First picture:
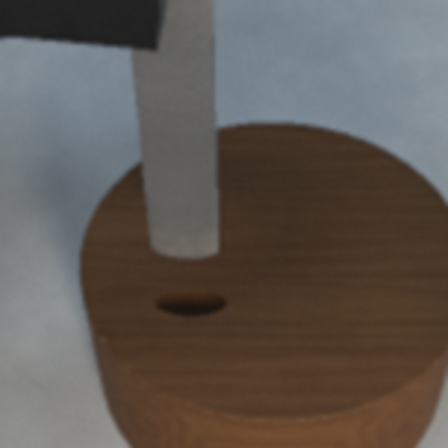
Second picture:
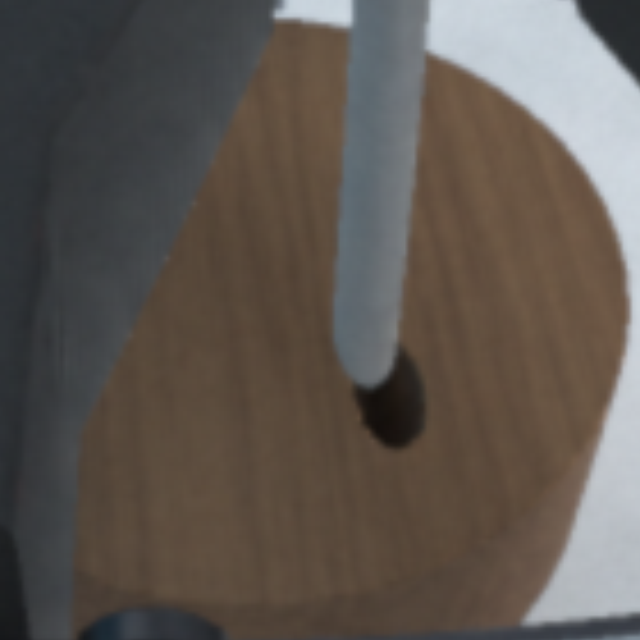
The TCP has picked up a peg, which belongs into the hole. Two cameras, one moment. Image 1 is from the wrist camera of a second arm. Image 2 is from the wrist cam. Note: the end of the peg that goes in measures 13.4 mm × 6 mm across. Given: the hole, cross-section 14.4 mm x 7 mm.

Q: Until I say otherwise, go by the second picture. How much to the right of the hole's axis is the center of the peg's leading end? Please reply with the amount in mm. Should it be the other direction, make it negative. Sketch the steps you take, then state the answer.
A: Bottom at x=363, y=336, hole at x=388, y=391
Gap along the axis ≈ 11.6 mm
Pushed straight in, it lands at x=356, y=400
Its miss has a component of 30.5 px to the left
Scale that way ≈ 9.81 px/mm
Offset = 30.5 / 9.81 = 3.1 mm
=> -3.1
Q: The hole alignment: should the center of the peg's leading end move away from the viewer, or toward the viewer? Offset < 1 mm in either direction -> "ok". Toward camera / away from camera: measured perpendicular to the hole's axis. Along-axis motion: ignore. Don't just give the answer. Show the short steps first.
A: The second picture: bottom at x=363, y=336, hole at x=388, y=391
The first picture: bottom at x=184, y=249, hole at x=190, y=302
Let g be the gap along the axis, d the offset away from the second picture's camera, and s the offset to the right in the second picture
s ≈ -3.1 mm
In the second picture it looks 5.2 mm out along the axis: 0.56 g + 0.83 d + 0.01 s = 5.2
In the first picture it looks 10.2 mm out along the axis: 0.65 g - 0.25 d - 0.71 s = 10.2
Solving: g = 11.7 mm, d = -1.6 mm
=> away
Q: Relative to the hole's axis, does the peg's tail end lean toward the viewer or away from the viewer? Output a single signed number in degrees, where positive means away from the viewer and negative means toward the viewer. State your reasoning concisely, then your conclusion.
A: Bottom at x=363, y=336
30 mm back along its center line: x=380, y=131
If it were straight, that would be at x=384, y=133
The difference has a component of 1.7 px away from the viewer
At about 8.44 px/mm, that's 1.7 / 8.44 = 0.2 mm
Its tail end leans asin(0.2 / 30) = 0° that way
=> 0
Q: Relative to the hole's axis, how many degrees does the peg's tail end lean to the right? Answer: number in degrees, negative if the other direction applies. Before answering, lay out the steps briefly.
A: Bottom at x=363, y=336
30 mm back along its center line: x=380, y=131
If it were straight, that would be at x=384, y=133
The difference has a component of 3.9 px to the left
At about 11.7 px/mm, that's 3.9 / 11.7 = 0.3 mm
Its tail end leans asin(0.3 / 30) = 1° that way, so its bottom points to the right
=> -1
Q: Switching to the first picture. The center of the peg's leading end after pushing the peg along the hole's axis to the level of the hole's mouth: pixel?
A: x=187, y=289
